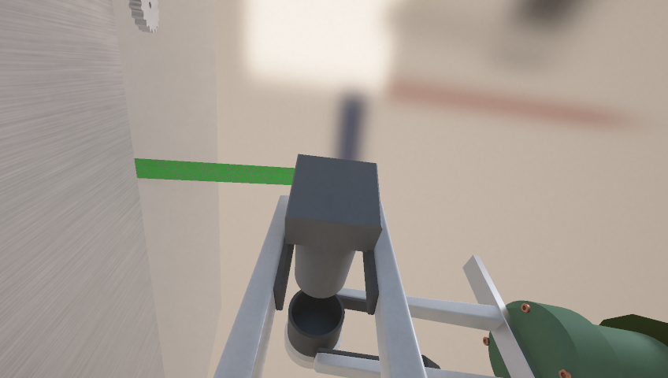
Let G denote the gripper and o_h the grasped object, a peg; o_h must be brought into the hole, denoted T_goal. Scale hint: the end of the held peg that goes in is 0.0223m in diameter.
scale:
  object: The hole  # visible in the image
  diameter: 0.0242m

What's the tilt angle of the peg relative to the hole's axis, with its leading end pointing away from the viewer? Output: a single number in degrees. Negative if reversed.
12
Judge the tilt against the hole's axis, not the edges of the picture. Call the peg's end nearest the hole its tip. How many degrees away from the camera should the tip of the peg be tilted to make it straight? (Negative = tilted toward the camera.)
-12°
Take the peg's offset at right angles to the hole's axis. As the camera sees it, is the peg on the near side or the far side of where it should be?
the far side
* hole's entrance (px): [316, 309]
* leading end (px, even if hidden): [320, 274]
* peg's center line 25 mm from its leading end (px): [326, 243]
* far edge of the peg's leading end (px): [323, 254]
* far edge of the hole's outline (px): [320, 288]
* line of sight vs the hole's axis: 31 degrees
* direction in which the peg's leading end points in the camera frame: [-0.11, 0.67, 0.74]
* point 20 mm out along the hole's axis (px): [320, 284]
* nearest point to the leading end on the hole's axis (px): [321, 277]
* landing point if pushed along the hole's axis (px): [315, 306]
